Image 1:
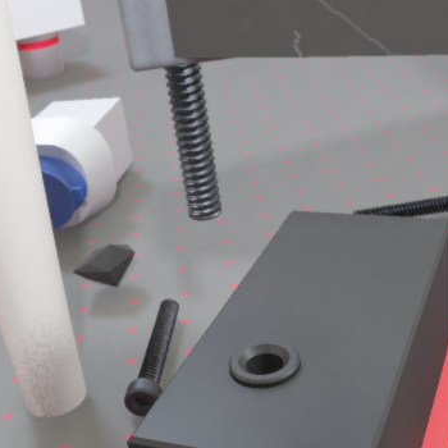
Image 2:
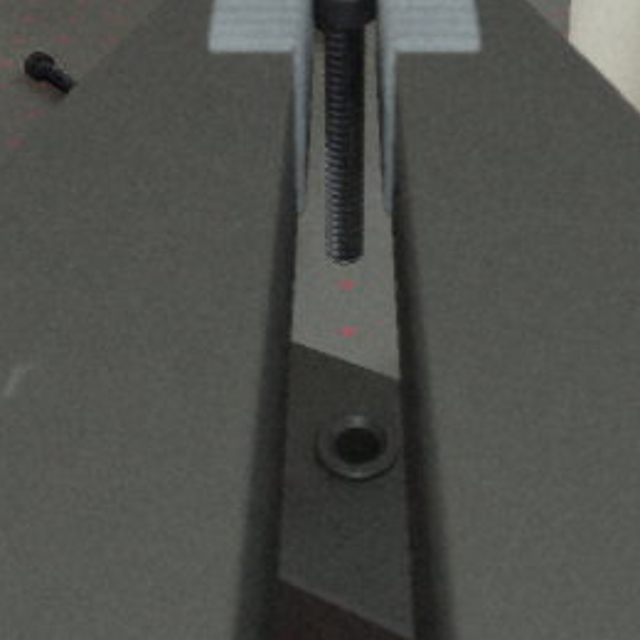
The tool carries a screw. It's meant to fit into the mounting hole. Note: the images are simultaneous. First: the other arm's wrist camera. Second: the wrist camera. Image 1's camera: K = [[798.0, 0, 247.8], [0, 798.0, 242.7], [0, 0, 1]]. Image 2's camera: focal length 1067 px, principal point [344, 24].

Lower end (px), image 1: [205, 213]
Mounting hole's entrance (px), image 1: [263, 359]
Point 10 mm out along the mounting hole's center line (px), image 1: [256, 306]
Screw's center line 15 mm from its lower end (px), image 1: [189, 112]
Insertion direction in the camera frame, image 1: [0.12, 0.88, 0.46]
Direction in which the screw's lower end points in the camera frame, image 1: [0.12, 0.88, 0.46]
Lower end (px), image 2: [344, 253]
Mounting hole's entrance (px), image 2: [357, 439]
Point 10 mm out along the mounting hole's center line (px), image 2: [357, 385]
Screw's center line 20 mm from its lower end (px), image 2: [344, 121]
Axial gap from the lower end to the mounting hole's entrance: 28 mm
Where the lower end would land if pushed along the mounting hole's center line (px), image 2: [344, 407]
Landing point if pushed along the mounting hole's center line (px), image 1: [230, 370]
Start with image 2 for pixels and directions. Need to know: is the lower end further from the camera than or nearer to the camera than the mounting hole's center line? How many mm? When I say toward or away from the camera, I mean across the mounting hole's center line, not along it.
Further, 6 mm
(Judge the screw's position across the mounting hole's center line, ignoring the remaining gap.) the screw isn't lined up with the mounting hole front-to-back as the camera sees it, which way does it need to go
forward, toward the camera
